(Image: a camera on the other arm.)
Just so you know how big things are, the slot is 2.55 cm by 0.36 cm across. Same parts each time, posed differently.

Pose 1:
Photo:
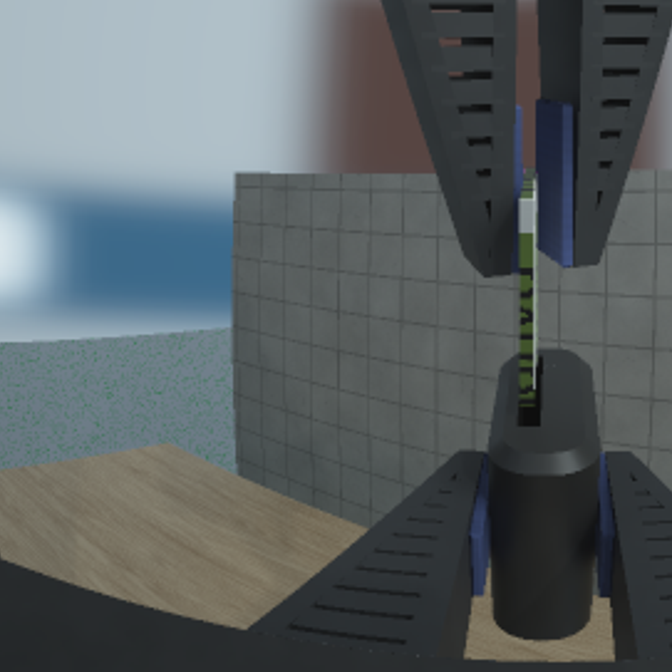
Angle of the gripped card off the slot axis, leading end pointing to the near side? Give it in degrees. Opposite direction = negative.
0

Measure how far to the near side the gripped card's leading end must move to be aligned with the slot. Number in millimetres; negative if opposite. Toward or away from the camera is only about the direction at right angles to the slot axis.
0

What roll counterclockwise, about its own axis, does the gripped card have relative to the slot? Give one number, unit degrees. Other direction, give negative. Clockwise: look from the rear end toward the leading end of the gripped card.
0
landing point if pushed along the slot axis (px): (529, 388)

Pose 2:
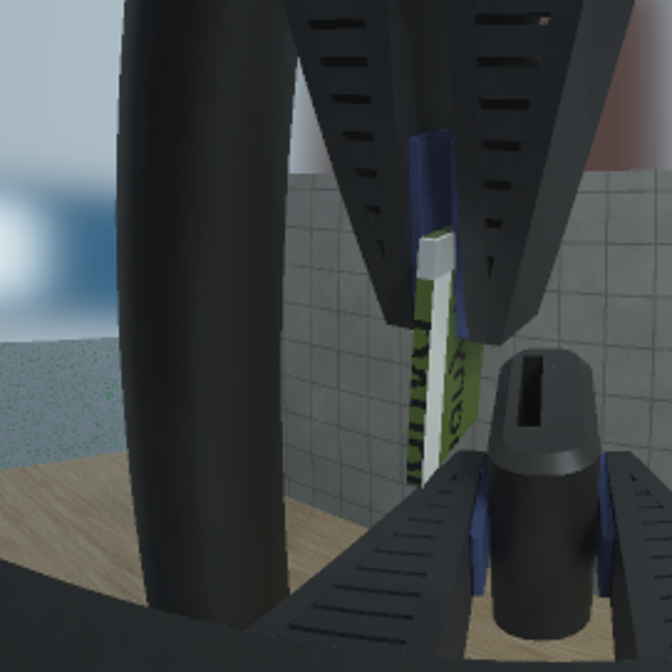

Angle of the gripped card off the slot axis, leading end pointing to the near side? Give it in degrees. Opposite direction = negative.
5

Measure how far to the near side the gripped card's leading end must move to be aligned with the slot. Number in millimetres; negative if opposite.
-21

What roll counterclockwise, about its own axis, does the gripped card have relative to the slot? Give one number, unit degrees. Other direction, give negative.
-11
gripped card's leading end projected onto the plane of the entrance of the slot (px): (446, 457)
